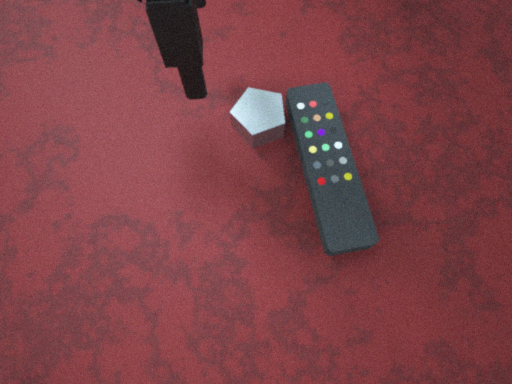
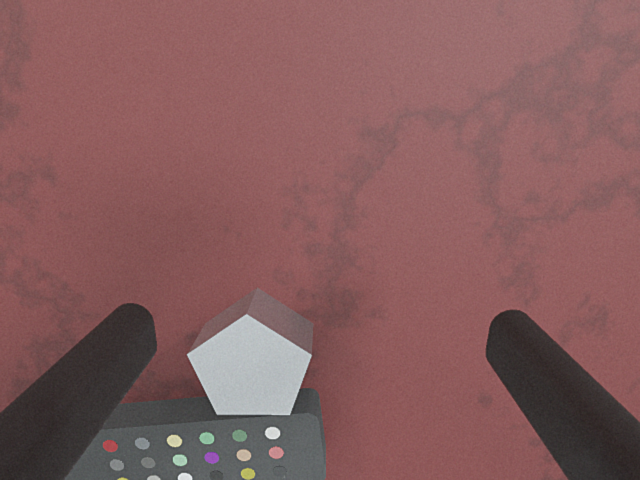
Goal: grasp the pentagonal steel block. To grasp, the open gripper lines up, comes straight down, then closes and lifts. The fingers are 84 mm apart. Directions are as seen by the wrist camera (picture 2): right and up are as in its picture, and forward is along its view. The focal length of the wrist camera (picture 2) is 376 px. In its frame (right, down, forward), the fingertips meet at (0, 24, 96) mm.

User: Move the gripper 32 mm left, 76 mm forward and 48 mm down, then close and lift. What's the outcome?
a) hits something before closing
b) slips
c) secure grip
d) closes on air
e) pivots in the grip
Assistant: c

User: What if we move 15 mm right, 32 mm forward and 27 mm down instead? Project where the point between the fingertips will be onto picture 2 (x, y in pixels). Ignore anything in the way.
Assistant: (365, 388)

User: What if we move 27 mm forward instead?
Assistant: (320, 314)
